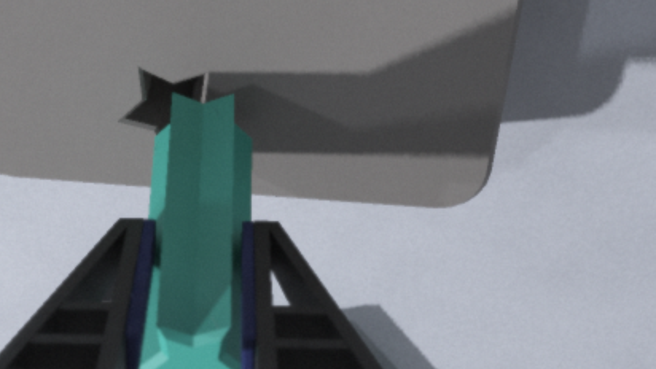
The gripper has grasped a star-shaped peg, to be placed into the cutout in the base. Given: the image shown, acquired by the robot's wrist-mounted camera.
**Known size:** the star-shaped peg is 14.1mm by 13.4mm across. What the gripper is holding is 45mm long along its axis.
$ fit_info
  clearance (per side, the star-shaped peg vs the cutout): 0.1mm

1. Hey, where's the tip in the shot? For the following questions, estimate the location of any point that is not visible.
(203, 121)
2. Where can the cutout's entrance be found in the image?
(173, 110)
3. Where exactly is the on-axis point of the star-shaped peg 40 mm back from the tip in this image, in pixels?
(194, 330)
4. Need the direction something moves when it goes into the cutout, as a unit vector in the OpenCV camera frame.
[0.08, -0.61, 0.79]
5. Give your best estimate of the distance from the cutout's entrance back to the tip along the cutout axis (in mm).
3 mm
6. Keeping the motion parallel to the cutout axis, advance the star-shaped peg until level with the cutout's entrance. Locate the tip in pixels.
(205, 111)
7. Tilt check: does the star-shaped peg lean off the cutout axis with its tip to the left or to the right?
left
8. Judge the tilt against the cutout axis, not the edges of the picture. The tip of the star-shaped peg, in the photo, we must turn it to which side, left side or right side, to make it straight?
right
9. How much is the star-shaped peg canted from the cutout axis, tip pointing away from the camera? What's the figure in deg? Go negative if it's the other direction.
-6
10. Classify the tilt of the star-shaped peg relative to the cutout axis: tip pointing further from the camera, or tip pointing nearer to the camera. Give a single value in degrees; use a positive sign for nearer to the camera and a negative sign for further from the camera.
+6
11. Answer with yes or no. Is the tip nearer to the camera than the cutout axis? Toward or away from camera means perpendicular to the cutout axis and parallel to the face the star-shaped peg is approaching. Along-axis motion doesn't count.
yes
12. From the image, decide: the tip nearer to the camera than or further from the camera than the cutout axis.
nearer
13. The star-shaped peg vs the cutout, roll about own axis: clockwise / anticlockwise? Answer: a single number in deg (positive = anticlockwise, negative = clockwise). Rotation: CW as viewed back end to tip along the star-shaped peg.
+1
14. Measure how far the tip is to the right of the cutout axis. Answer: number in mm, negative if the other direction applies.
+5
